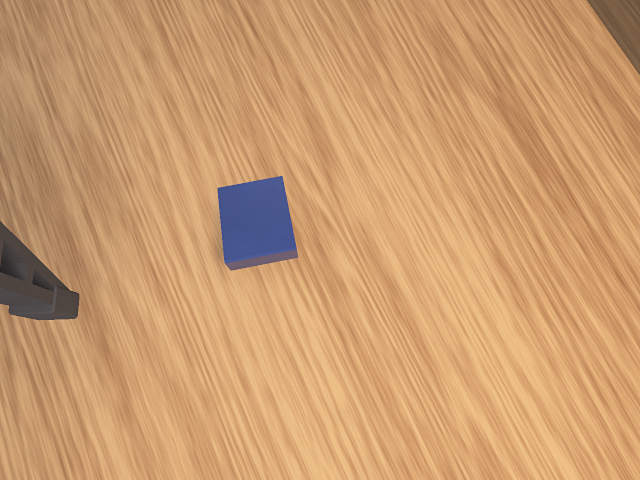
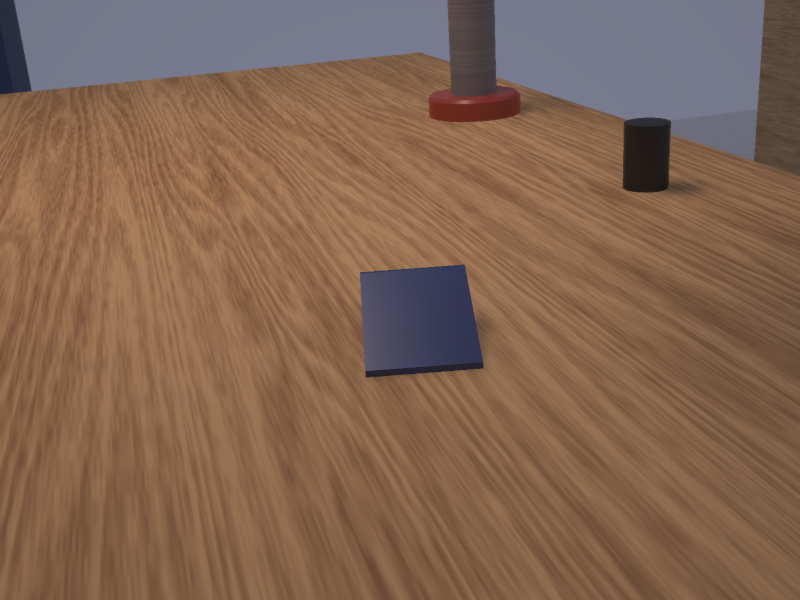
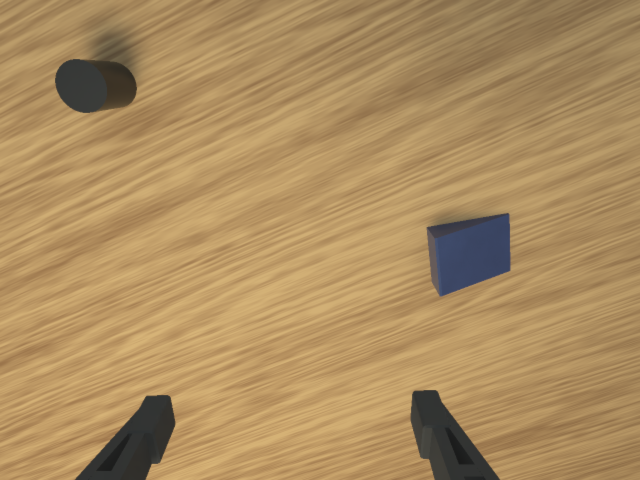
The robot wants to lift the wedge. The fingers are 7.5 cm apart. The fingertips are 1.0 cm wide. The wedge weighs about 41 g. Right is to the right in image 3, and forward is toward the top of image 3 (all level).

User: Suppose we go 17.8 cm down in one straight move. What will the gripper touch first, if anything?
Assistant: Nothing
